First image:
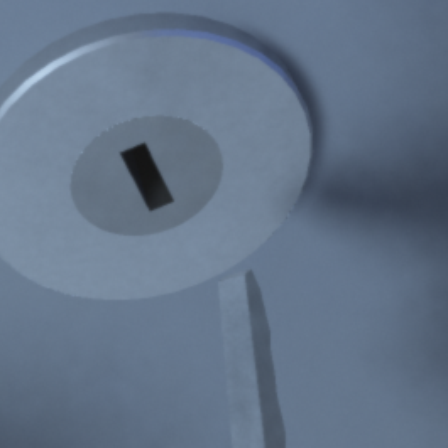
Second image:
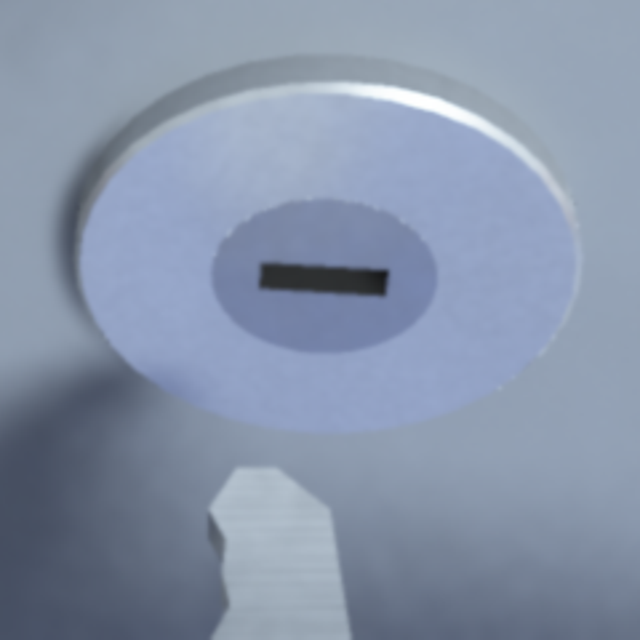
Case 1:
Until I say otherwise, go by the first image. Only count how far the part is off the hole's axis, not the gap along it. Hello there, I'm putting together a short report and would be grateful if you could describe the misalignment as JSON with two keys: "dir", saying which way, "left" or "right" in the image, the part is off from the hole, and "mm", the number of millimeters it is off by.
{"dir": "right", "mm": 4.8}
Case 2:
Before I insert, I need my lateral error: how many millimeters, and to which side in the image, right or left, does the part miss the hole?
4.8 mm, right
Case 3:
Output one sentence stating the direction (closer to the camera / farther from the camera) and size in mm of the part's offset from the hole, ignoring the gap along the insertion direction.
The part is 3.2 mm farther from the camera.
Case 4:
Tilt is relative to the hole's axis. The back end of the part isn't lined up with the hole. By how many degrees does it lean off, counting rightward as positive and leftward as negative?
-10°
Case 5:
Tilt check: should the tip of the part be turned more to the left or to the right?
left
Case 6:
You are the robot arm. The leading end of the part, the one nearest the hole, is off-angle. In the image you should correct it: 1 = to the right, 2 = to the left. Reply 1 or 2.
2
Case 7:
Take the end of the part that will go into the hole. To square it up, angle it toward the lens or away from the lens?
Toward the lens
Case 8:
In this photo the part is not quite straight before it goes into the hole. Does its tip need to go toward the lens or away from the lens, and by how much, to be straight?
Toward the lens, 4°
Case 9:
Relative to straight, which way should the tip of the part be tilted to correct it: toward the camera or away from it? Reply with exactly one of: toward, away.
toward
